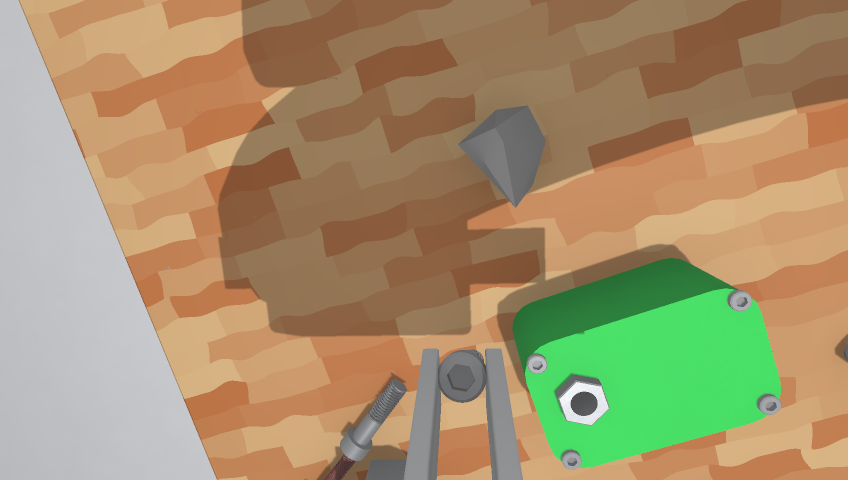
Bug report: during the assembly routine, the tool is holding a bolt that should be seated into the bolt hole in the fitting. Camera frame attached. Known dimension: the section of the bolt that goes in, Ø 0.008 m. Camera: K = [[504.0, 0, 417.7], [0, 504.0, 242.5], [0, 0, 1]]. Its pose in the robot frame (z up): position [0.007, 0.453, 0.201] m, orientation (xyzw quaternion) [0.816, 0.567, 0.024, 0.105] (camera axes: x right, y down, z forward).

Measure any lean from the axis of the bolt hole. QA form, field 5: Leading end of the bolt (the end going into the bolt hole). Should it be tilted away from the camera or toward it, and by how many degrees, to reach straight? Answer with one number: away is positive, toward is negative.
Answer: -19°

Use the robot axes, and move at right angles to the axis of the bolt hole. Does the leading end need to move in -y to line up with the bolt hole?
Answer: no

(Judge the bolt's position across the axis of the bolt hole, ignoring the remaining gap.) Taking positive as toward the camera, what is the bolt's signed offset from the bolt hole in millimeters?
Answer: +24.1 mm

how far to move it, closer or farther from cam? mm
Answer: farther, 24.1 mm

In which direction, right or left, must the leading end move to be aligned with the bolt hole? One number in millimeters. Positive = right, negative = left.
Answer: 30.9

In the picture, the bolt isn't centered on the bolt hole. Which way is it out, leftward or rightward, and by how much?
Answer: Leftward, 30.9 mm

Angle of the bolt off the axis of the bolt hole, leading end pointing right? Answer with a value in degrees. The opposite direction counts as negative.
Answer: 0

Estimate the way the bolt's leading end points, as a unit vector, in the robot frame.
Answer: [0.33, -0.02, -0.94]

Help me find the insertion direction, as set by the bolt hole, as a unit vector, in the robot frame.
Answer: [0.00, 0.00, -1.00]

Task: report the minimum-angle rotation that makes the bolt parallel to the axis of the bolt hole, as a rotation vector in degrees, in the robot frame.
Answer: [1, 19, 0]
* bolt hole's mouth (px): (584, 403)
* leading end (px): (472, 361)
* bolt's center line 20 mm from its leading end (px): (467, 368)
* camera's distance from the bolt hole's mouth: 18.1 cm
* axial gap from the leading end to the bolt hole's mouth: 1.4 mm
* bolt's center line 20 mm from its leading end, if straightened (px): (473, 391)
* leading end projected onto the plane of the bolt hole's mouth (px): (472, 359)
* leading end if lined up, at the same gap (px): (585, 405)
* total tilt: 19°
